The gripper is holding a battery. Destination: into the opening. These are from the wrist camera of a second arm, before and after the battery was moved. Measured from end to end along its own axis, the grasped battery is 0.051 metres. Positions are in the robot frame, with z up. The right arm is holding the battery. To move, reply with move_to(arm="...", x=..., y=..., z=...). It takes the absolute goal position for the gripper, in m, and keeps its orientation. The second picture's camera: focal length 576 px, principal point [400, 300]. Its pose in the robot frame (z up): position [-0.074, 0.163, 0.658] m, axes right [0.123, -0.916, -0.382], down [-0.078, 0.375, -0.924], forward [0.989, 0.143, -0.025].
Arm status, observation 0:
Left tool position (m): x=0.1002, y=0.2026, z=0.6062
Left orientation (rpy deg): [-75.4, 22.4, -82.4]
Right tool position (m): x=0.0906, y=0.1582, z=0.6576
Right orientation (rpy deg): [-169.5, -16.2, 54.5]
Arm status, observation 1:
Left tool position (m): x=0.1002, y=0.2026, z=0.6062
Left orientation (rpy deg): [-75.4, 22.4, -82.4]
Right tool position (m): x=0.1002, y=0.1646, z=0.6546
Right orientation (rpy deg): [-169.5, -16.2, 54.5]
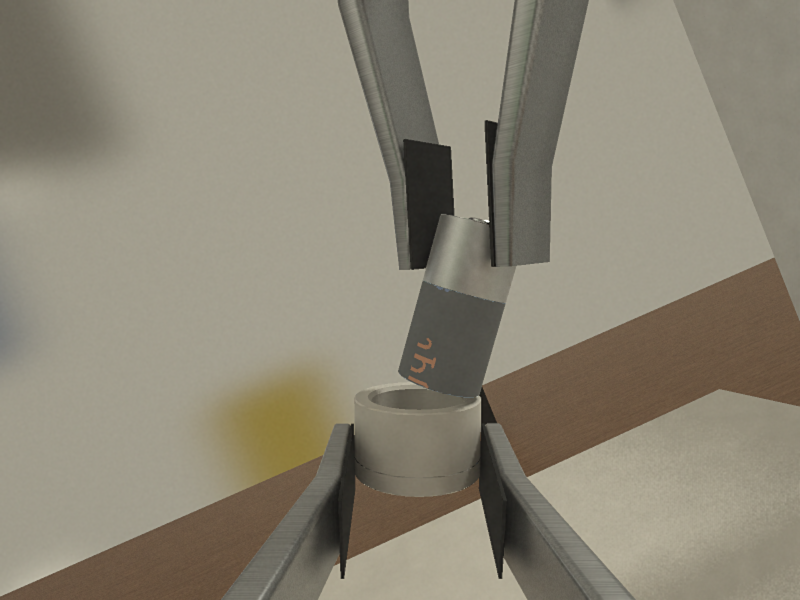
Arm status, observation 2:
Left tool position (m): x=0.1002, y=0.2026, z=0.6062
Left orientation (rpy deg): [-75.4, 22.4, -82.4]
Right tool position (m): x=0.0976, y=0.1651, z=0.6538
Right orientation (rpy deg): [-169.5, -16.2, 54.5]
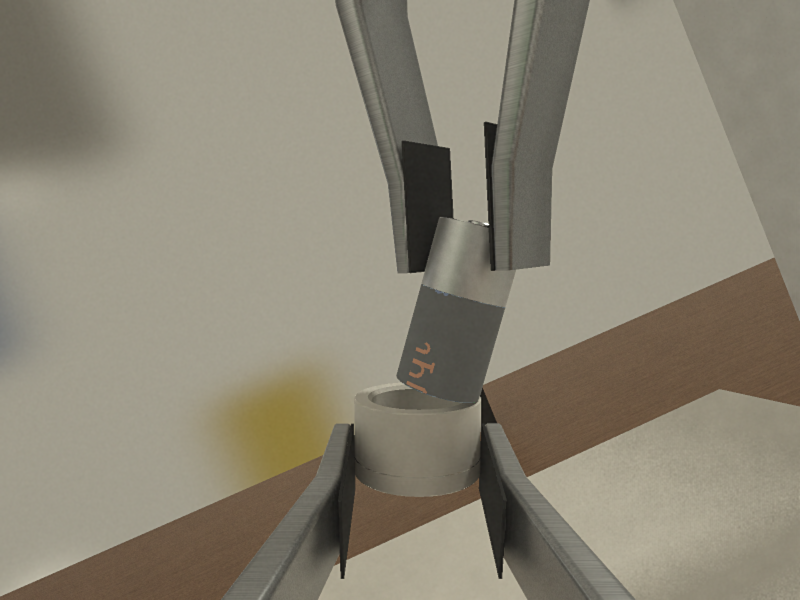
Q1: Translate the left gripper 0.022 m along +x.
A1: move_to(arm="left", x=0.1222, y=0.2026, z=0.6062)
